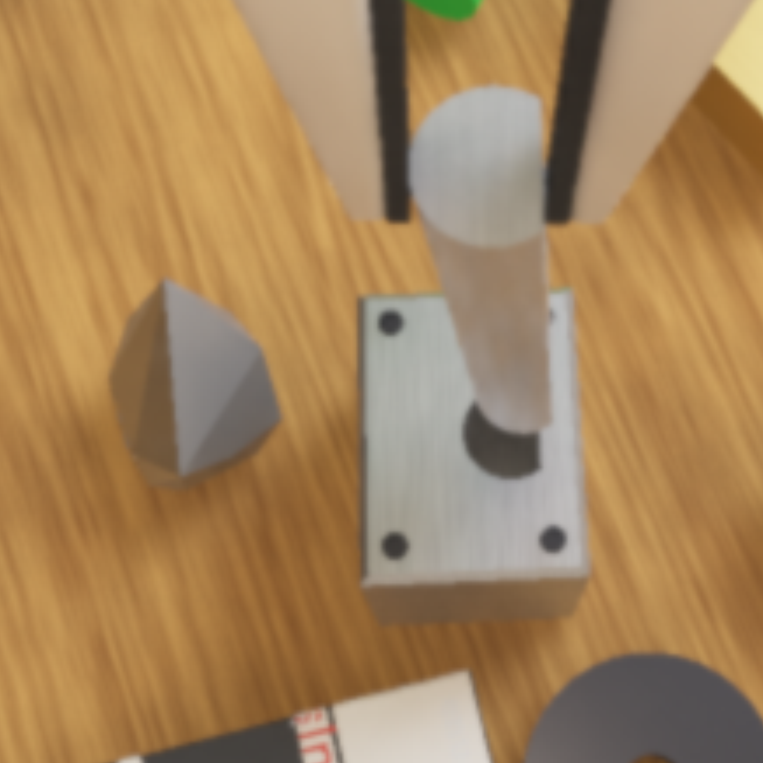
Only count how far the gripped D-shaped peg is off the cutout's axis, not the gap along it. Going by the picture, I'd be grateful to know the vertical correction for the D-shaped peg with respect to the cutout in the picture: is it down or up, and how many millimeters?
Down, 1.2 mm

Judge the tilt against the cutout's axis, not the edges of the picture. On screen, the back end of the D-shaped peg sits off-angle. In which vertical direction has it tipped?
Down

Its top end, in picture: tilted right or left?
left

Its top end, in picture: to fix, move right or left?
right

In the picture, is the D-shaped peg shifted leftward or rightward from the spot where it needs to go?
It's shifted rightward.

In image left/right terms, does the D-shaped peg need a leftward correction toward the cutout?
Yes
